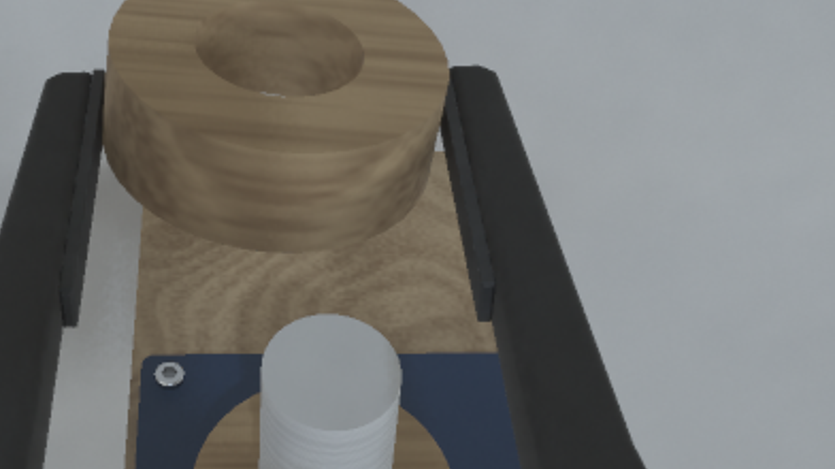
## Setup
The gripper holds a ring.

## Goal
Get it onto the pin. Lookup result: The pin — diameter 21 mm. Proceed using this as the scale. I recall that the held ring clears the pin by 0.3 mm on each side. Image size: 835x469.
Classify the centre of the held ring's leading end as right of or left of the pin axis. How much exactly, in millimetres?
left, 10.4 mm
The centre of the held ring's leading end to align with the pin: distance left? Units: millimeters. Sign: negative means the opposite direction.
-10.4
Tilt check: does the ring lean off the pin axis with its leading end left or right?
left
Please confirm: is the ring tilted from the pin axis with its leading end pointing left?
yes
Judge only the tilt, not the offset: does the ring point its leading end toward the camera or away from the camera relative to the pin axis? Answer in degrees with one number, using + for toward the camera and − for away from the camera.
6
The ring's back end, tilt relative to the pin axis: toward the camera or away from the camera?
away
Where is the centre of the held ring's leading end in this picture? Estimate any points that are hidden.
[266, 141]
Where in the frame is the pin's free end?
[331, 370]
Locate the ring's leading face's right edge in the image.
[429, 161]
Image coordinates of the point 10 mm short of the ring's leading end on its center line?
[274, 78]
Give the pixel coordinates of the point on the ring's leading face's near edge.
[258, 253]
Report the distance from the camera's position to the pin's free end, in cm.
21.2 cm
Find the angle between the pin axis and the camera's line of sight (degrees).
38°
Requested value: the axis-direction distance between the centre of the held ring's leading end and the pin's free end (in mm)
45.6 mm
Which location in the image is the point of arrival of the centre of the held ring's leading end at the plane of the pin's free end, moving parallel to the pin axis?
[261, 367]
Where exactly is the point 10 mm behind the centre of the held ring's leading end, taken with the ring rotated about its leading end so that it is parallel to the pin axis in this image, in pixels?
[267, 82]
